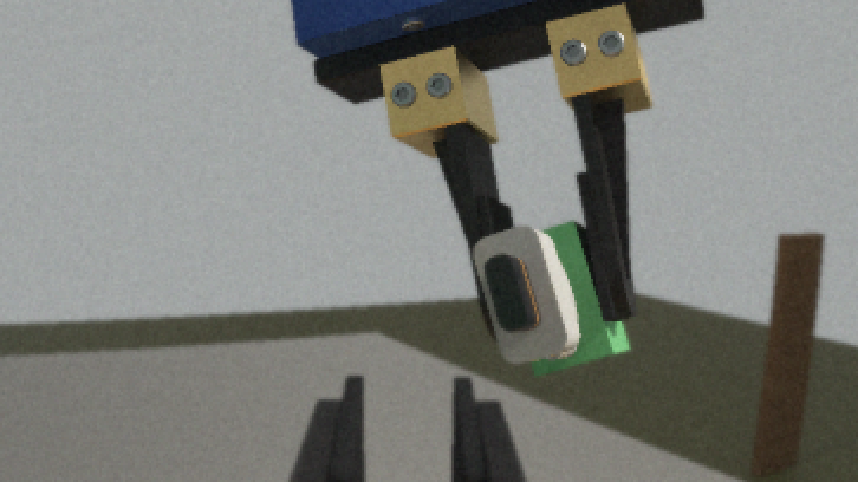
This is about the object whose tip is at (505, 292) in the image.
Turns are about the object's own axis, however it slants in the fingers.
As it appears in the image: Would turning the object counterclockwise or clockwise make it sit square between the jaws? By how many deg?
6° clockwise
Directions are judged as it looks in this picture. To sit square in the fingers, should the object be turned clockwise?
yes
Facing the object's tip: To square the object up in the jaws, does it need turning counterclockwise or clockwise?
clockwise
